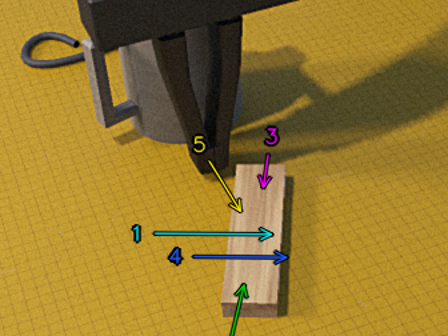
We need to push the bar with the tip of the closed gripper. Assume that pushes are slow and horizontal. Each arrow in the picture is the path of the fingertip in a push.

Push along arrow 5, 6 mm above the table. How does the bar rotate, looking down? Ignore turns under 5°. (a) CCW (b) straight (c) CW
c
